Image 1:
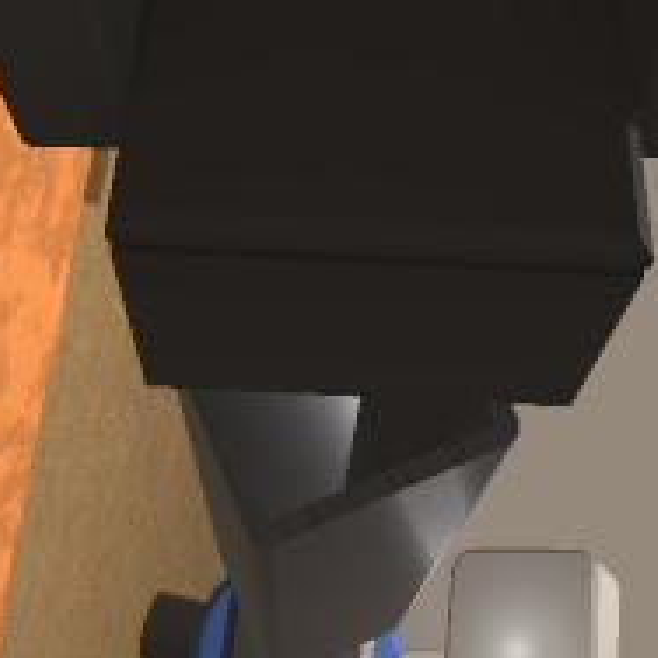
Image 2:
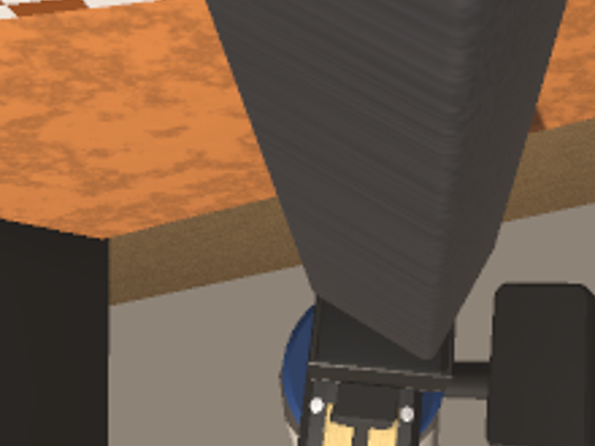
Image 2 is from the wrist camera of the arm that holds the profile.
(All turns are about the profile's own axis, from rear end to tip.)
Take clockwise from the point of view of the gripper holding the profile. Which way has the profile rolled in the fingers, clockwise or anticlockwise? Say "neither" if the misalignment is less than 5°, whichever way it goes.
clockwise
